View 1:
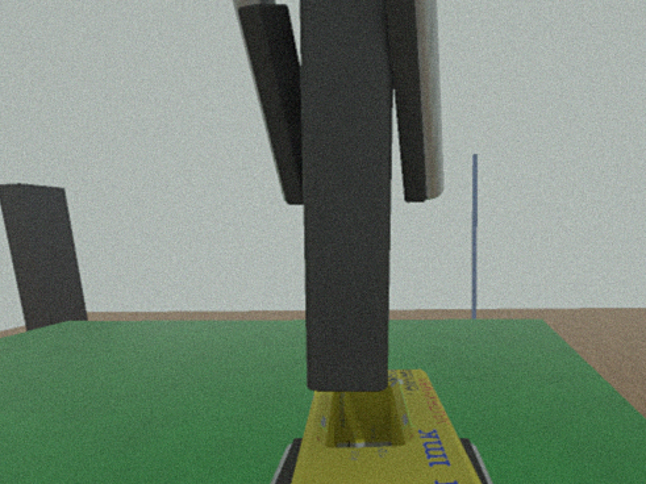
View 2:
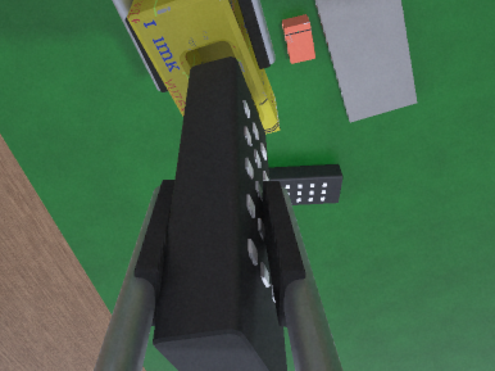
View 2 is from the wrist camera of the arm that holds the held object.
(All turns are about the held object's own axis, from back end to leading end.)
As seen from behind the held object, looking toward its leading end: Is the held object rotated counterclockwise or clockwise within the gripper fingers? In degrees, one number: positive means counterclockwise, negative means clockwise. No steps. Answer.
+19
